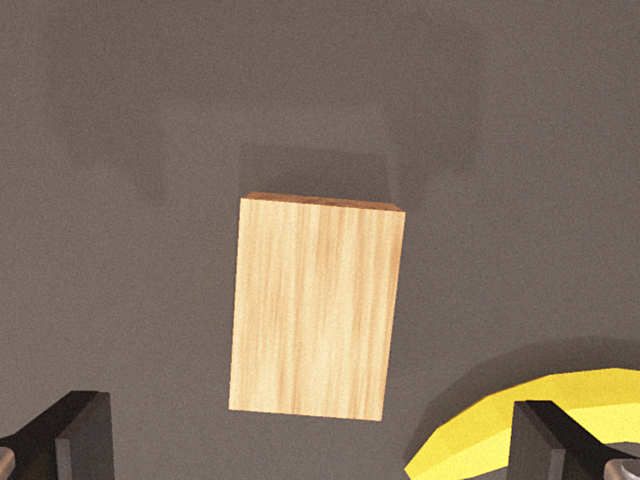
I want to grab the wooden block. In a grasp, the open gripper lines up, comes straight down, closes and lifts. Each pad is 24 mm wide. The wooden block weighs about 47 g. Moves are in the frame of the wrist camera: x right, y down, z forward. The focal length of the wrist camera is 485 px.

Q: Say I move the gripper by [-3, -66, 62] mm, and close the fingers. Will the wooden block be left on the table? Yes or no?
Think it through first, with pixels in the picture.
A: Open fingertips: [186, 158] and [422, 164]
Their height above the table: 6 mm
Way in: clear.
The fingers overlap it by 19 mm from their tips.
They meet a corner or a slope.
That's too steep for friction to hold.
Answer: Yes

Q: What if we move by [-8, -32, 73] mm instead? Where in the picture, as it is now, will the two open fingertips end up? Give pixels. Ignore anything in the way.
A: [181, 263] and [402, 268]

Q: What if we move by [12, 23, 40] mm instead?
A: [218, 469] and [495, 474]

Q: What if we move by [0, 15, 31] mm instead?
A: [165, 454] and [460, 460]

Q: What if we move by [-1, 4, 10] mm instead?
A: [129, 446] and [485, 453]
